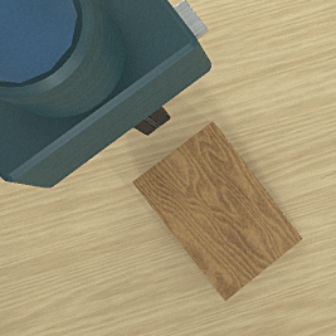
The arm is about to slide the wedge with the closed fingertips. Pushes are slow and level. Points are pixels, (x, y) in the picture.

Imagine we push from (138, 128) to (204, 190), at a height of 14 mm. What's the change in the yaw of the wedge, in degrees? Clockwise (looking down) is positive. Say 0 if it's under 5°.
0
